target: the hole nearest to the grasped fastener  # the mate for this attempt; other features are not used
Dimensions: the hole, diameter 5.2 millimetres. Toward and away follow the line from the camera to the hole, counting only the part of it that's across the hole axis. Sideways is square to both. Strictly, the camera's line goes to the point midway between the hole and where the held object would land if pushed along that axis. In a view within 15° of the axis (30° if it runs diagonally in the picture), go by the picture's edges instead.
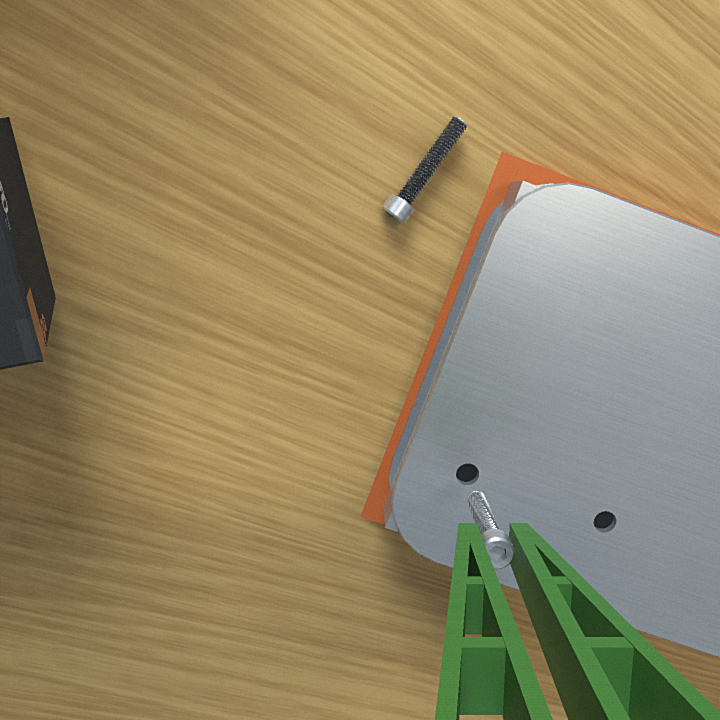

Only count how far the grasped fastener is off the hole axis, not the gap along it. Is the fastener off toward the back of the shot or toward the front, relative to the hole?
Toward the back
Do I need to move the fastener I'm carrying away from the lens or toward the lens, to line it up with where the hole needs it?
I need to move it toward the lens.
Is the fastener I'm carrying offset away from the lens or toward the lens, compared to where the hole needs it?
It's offset away from the lens.
